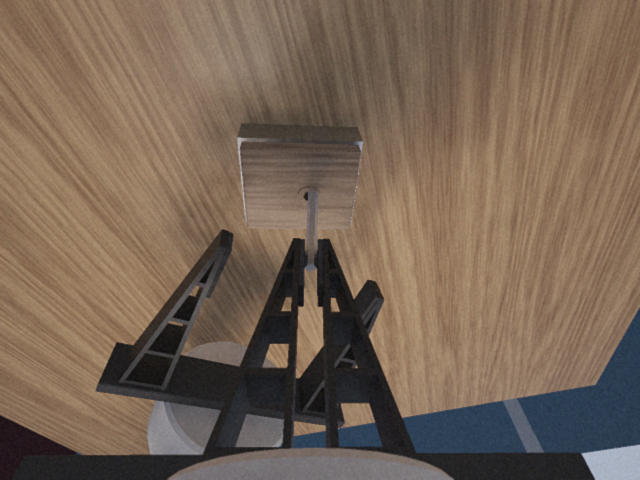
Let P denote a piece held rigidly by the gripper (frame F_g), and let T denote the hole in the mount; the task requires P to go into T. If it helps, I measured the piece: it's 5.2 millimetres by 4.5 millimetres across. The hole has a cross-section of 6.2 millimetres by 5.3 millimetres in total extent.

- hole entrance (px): [308, 196]
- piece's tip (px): [313, 193]
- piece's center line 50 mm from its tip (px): [311, 259]
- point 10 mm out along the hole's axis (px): [309, 207]
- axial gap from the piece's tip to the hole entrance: 2.6 mm
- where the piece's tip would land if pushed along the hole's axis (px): [312, 190]
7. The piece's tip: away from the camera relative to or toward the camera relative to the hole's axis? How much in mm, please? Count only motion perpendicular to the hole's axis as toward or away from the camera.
toward, 3.6 mm
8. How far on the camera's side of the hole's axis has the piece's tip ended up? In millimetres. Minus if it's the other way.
+3.6
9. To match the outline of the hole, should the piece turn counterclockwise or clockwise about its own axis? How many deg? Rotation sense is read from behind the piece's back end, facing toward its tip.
Unclear from this view: somewhere between 22° clockwise and 7° counterclockwise. I'd look again from closer, or from another side.
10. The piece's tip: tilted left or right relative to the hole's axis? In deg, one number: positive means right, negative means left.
+4
